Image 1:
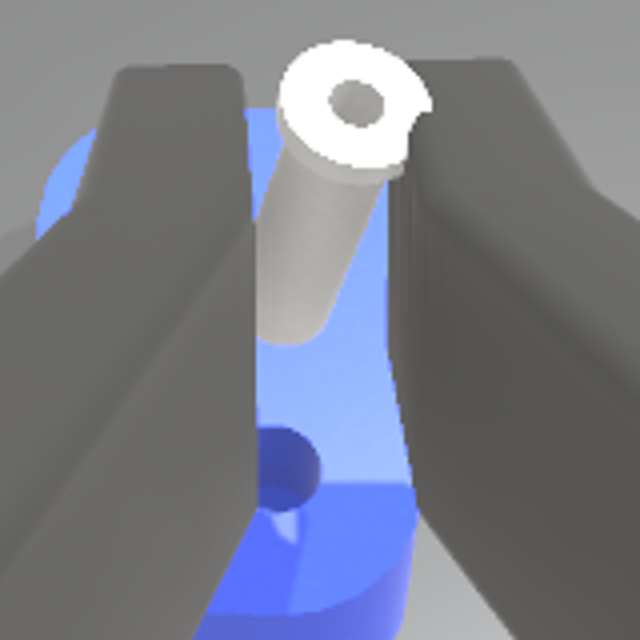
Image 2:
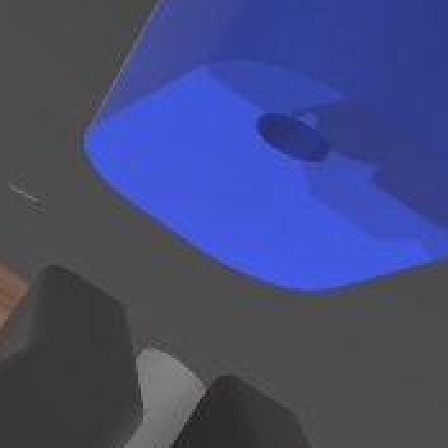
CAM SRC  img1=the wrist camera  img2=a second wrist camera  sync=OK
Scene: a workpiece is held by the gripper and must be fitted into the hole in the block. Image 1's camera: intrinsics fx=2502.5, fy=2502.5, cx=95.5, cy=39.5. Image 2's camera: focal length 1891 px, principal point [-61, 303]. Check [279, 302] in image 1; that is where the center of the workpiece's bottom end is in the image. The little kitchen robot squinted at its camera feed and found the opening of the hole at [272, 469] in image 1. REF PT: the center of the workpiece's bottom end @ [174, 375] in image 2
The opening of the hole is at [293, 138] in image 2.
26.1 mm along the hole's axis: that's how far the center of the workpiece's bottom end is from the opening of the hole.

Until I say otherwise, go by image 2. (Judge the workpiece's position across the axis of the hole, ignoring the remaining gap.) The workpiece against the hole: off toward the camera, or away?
toward the camera

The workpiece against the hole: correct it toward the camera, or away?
away

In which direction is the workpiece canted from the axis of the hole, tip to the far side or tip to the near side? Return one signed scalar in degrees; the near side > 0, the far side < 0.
-2.4

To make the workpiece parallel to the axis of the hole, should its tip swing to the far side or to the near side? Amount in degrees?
Near side, 2.4 deg

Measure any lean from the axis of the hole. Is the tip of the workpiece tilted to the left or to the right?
The tip is tilted to the right.

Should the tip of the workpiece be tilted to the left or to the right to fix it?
The tip should be tilted to the left.
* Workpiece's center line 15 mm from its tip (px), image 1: [327, 179]
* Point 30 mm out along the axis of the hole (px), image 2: [153, 414]
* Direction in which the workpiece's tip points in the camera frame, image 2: [0.62, -0.73, 0.30]
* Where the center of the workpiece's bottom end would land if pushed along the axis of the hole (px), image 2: [295, 135]
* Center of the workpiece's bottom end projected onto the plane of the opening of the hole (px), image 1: [273, 477]
